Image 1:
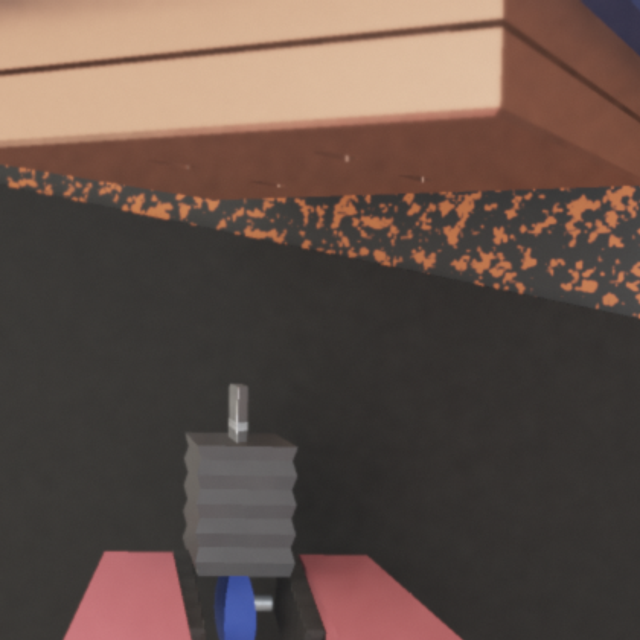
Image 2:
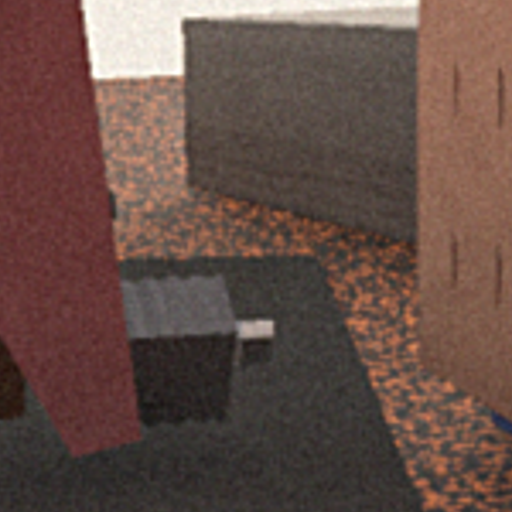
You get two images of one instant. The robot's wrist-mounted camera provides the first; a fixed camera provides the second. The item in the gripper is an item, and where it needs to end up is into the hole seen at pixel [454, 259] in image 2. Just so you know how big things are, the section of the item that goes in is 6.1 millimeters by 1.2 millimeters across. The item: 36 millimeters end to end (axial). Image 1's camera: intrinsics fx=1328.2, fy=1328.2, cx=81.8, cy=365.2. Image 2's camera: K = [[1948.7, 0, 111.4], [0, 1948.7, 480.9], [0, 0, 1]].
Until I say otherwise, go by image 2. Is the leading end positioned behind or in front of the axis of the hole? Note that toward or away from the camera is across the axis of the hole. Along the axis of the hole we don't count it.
behind

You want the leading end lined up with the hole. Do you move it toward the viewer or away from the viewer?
toward

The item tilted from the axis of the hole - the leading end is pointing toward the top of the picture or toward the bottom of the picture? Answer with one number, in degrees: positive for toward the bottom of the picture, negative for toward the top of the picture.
0

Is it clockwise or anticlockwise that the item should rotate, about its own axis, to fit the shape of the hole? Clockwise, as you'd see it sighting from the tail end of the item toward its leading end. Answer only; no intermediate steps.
anticlockwise
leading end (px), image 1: (239, 385)
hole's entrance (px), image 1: (269, 184)
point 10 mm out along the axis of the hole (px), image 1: (267, 299)
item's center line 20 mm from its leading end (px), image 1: (235, 592)
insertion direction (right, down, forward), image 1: [0.01, -1.00, -0.04]
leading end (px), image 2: (270, 345)
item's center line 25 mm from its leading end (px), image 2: (39, 360)
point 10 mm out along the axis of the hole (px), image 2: (361, 265)
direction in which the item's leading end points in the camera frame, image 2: [0.99, -0.07, 0.15]
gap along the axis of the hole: 18.1 mm
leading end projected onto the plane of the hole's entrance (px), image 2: (433, 333)
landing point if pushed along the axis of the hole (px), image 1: (243, 195)
